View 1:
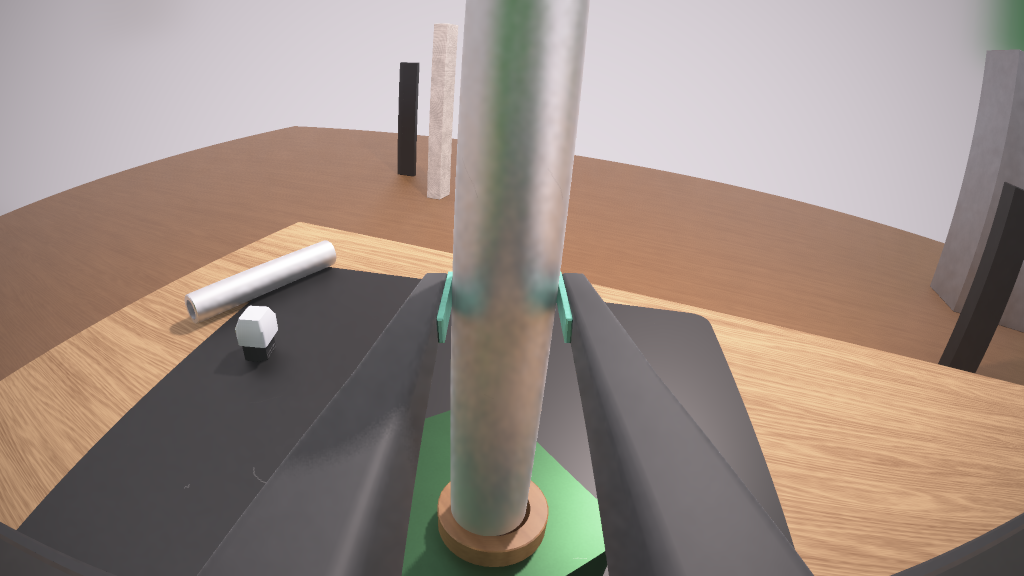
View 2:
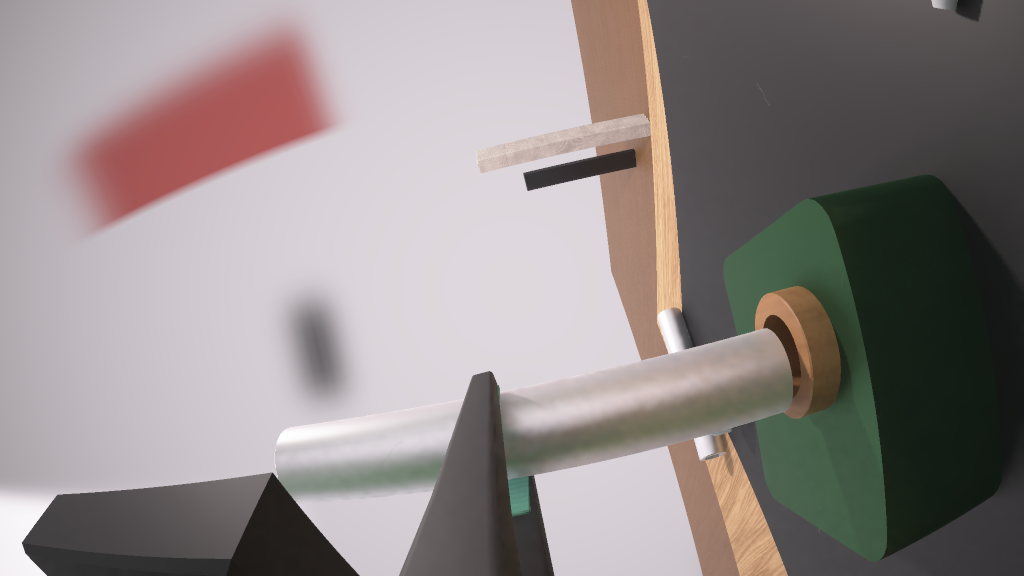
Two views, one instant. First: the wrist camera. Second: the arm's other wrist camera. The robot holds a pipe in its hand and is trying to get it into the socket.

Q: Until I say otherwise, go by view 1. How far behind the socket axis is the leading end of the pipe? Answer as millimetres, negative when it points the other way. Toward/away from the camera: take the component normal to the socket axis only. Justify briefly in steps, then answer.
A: View 1: tip at [488, 506], socket at [493, 506]
View 2: tip at [773, 370], socket at [780, 356]
Let g be the gap along the axis, d the offset away from view 1's camera, and s the offset to the right in view 1
s ≈ -1.4 mm
In view 1 it looks 0.0 mm out along the axis: 0.62 g + 0.78 d + 0.01 s = 0.0
In view 2 it looks 2.6 mm out along the axis: 0.92 g + 0.3 d - 0.26 s = 2.6
Solving: g = 3.3 mm, d = -2.6 mm
Final answer: -2.6
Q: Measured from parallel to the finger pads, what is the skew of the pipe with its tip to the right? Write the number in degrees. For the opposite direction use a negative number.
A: -4
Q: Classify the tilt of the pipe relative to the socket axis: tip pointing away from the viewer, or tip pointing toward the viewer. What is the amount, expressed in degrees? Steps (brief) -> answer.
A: Tip at [488, 506]
50 mm back along its center line: [498, 371]
If it were straight, that would be at [498, 371]
The difference has a component of 0.0 px away from the viewer
At about 2.52 px/mm, that's 0.0 / 2.52 = 0.0 mm
Its back end leans asin(0.0 / 50) = 0° that way
Final answer: 0°
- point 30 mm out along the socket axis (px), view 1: [499, 436]
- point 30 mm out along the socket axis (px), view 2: [674, 386]
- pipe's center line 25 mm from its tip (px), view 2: [684, 395]
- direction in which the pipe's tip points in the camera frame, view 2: [0.97, -0.22, -0.09]
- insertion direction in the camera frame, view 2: [0.97, -0.22, -0.09]
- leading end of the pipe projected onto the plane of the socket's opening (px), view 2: [784, 366]
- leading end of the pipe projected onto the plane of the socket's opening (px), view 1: [488, 512]
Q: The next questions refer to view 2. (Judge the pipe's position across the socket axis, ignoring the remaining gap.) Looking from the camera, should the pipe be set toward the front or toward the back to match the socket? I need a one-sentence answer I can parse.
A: It should be set toward the back.
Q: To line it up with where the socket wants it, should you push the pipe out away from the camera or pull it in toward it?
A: Push out
